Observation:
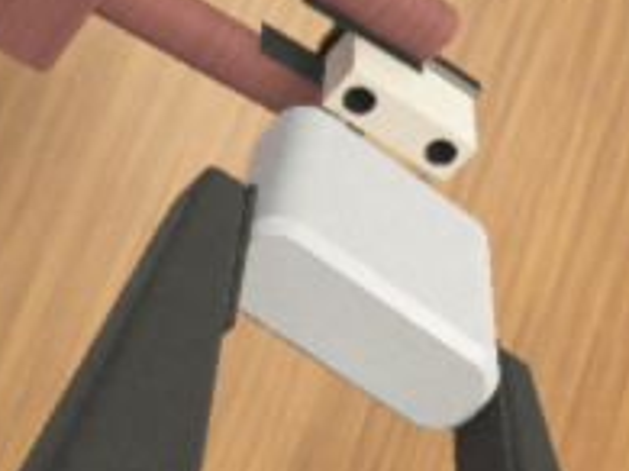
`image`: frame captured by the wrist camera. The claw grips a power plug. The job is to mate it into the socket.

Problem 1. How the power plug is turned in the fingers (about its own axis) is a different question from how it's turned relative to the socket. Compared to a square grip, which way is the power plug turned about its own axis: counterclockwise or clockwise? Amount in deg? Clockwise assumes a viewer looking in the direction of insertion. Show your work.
Across its tip, its midline runs from (323,113) to (429,190)
Square in the fingers, that would run from (324,112) to (427,191)
So it's rolled about 2° counterclockwise
Answer: counterclockwise, 2°

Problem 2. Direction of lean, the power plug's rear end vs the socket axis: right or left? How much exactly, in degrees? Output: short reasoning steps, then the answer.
Tip at (376,152)
50 mm back along its center line: (359,318)
If it were straight, that would be at (371,368)
The difference has a component of 11.8 px left
At about 7.44 px/mm, that's 11.8 / 7.44 = 1.6 mm
Its rear end leans asin(1.6 / 50) = 2° that way, so its tip points right
Answer: left, 2°

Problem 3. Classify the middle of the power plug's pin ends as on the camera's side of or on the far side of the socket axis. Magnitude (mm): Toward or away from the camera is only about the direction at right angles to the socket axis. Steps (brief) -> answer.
Tip at (376,152), socket at (400,127)
Gap along the axis ≈ 13.1 mm
Pushed straight in, it lands at (377,110)
Its miss has a component of 16.7 px towards the camera
Scale that way ≈ 4.52 px/mm
Offset = 16.7 / 4.52 = 3.7 mm
Answer: camera's side, 3.7 mm

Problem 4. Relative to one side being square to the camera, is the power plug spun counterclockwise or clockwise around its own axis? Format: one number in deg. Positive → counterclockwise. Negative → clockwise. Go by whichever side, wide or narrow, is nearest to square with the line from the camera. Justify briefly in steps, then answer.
Across its tip, its midline runs from (323,113) to (429,190)
Square to the camera, that would run from (309,145) to (443,159)
So it's rolled about 33° clockwise
Answer: -33

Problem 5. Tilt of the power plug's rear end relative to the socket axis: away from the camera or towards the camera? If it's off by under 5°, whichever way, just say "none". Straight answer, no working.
towards

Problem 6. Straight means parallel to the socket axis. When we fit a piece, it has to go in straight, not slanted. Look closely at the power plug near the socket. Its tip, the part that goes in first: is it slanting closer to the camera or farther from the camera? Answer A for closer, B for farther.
B

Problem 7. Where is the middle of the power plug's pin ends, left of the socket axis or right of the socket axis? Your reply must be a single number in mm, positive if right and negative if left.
-4.2
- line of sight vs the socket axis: 35°
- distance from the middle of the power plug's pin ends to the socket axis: 5.6 mm
